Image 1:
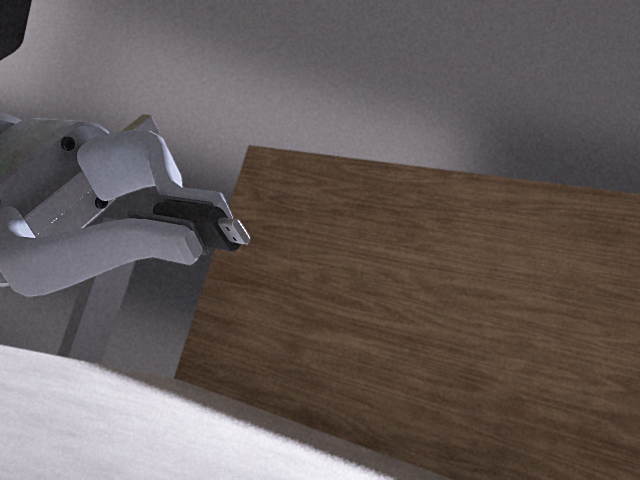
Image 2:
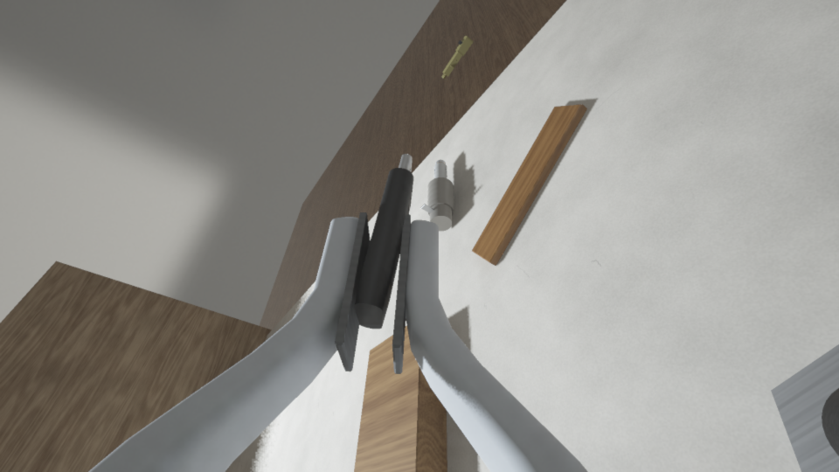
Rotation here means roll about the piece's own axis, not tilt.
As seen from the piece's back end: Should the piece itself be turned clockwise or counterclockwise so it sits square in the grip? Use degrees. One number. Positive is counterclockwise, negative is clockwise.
4.0

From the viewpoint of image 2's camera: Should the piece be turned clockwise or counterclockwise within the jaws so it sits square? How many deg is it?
4.0 degrees counterclockwise
